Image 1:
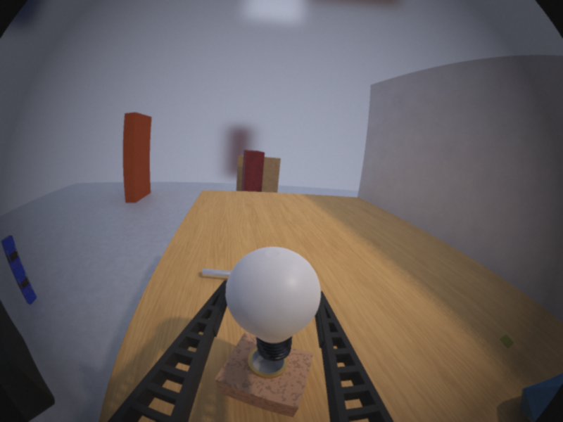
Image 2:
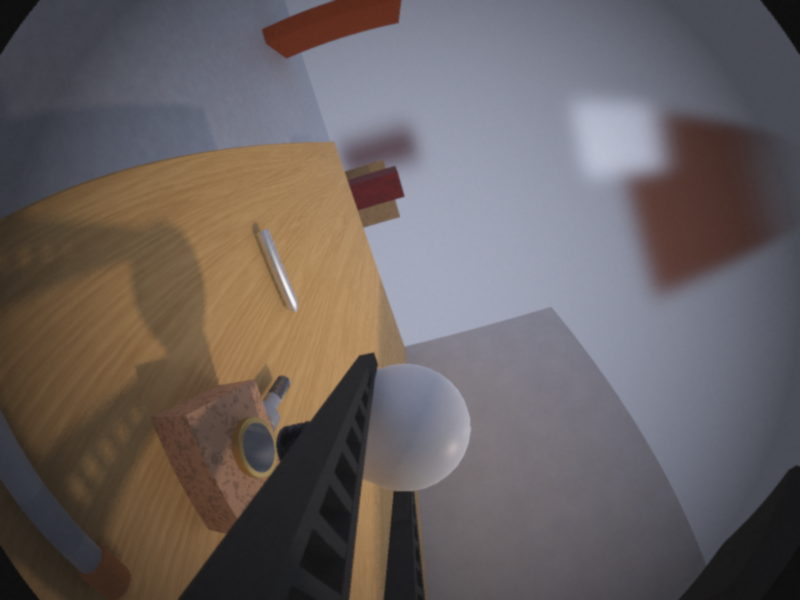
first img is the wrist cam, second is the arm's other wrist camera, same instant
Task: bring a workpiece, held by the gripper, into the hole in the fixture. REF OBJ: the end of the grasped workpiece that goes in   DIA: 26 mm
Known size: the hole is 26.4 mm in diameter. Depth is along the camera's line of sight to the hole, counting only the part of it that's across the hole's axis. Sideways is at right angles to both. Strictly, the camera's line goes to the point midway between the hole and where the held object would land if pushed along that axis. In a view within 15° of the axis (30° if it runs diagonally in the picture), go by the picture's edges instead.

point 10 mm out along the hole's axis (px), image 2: (275, 446)
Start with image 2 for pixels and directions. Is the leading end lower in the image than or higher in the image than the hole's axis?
lower
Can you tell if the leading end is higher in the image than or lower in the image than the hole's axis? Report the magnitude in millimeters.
2 mm lower
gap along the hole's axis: 17 mm
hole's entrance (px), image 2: (259, 447)
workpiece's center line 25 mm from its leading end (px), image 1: (273, 329)
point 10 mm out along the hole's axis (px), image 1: (268, 353)
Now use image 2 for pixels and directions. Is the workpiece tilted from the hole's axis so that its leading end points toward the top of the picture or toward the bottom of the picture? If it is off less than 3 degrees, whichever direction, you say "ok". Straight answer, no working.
down
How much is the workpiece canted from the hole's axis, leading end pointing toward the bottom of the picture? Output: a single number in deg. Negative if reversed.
4
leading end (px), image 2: (291, 450)
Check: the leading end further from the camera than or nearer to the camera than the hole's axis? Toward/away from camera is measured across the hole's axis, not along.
further
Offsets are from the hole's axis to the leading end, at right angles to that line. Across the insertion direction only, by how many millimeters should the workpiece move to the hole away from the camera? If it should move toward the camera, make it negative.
-3 mm
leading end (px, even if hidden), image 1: (274, 348)
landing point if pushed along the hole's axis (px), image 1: (272, 359)
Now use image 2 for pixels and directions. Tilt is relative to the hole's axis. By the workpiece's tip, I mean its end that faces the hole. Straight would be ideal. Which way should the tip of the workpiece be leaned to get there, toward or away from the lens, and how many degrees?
Toward the lens, 3°
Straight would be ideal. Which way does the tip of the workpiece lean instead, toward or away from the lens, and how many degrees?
Away from the lens, 3°
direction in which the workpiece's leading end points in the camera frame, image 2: [-0.94, 0.33, 0.13]
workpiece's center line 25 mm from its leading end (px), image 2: (335, 443)
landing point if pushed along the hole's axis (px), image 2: (264, 451)
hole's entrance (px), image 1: (267, 359)
